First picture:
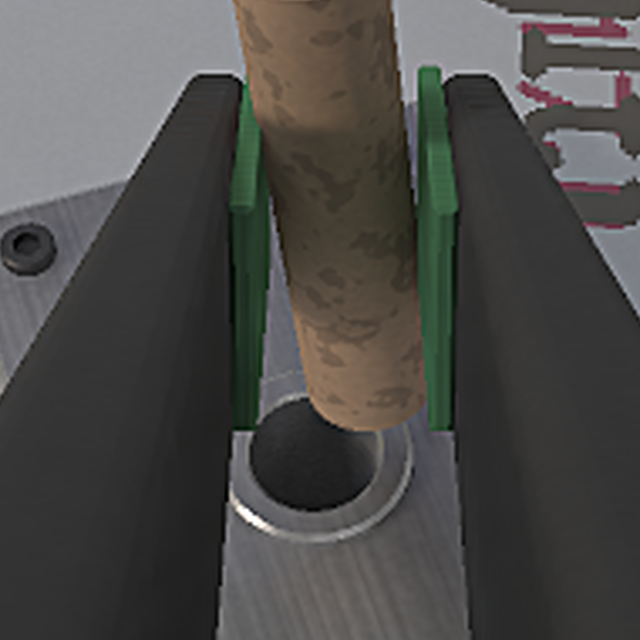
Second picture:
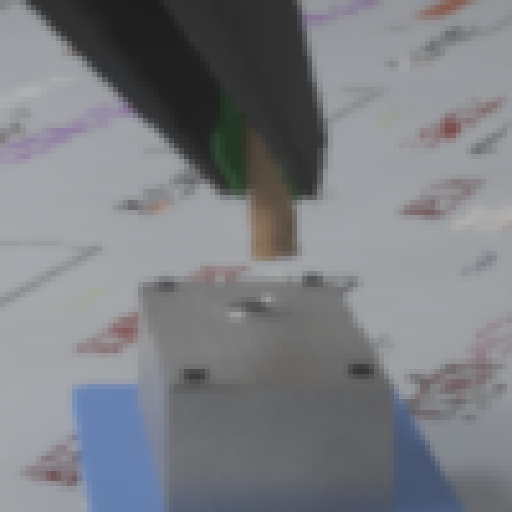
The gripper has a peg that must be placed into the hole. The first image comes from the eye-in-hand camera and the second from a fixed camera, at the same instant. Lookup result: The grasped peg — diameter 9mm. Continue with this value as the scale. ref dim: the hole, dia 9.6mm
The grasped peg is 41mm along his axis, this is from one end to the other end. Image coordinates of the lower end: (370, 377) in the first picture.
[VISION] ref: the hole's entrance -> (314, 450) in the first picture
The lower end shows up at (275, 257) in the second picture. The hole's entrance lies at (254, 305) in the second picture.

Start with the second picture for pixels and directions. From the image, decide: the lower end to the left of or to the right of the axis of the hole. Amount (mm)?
4.0 mm right
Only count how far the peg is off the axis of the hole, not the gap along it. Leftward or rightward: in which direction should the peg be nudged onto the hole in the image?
Leftward
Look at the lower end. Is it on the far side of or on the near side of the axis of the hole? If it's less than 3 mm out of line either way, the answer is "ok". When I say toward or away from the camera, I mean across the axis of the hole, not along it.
ok
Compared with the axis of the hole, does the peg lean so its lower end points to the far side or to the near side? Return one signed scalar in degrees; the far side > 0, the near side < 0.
-6
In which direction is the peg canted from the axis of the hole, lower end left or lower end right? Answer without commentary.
right
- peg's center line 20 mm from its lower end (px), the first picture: (341, 192)
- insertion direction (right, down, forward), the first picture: [0.00, 0.59, 0.80]
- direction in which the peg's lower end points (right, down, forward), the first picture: [0.10, 0.65, 0.75]
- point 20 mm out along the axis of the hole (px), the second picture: (254, 203)
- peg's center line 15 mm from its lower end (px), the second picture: (269, 179)
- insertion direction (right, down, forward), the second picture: [0.02, 0.95, 0.30]
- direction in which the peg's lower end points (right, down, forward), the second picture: [0.09, 0.98, 0.20]
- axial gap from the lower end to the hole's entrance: 9.6 mm
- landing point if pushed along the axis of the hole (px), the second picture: (275, 306)
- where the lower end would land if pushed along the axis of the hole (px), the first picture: (368, 446)
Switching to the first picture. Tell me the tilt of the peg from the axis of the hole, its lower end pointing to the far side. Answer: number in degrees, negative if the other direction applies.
-4
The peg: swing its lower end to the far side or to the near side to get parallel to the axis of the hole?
far side
